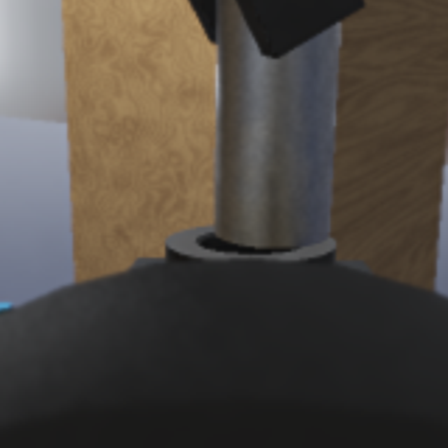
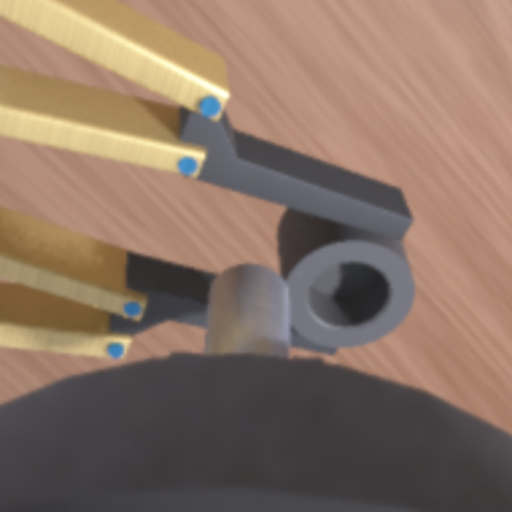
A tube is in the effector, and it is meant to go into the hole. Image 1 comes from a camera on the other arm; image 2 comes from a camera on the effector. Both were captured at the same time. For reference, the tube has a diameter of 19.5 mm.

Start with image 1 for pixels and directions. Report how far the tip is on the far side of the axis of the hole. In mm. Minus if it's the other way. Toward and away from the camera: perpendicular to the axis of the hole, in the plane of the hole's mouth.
-26.1
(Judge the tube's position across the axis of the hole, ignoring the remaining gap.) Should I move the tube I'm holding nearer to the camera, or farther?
I should move it farther.
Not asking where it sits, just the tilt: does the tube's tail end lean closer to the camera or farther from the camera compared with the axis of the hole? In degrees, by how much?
closer, 3°
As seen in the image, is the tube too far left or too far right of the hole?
Too far right
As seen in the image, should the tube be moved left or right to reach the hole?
Left
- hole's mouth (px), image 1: (250, 241)
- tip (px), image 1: (271, 232)
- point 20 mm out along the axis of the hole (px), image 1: (252, 139)
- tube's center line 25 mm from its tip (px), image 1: (276, 81)
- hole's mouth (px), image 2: (348, 297)
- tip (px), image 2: (249, 296)
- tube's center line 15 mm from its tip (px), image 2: (247, 334)
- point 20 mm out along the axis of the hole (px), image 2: (358, 346)
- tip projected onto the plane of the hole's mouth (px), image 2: (248, 278)
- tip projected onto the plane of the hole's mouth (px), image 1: (270, 276)
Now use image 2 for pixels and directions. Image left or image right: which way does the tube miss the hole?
Image left
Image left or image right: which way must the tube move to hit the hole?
Image right
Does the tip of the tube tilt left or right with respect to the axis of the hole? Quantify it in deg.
right, 3°
